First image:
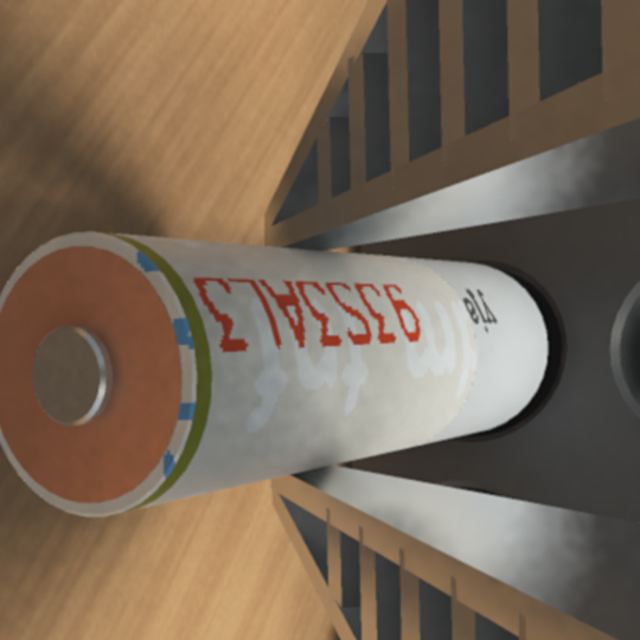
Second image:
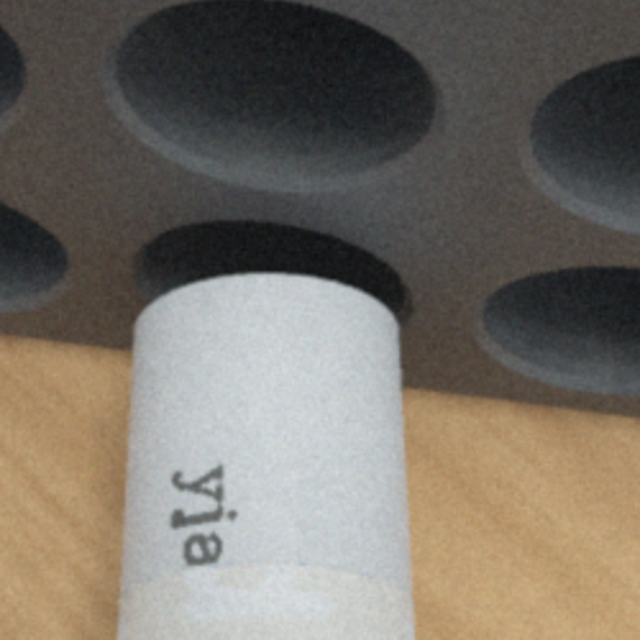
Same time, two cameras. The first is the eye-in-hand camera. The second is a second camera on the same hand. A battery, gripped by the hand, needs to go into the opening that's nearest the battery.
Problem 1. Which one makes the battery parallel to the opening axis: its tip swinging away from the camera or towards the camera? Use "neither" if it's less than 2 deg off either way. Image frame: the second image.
neither

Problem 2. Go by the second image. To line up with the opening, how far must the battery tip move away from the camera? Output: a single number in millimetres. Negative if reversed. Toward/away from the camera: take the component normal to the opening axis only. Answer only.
0

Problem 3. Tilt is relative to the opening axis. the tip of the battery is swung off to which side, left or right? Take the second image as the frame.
left

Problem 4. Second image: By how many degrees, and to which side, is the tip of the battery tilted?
7.9° to the left
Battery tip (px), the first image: [460, 348]
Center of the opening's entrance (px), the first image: [470, 350]
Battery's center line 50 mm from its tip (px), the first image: [231, 364]
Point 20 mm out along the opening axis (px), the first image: [398, 331]
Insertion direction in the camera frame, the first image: [0.67, 0.09, 0.73]
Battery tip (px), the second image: [266, 331]
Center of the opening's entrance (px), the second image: [271, 291]
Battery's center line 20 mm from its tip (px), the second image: [266, 587]
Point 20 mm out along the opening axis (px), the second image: [234, 535]
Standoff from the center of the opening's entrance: 4 mm
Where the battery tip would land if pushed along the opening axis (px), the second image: [272, 290]
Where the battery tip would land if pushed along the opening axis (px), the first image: [472, 351]
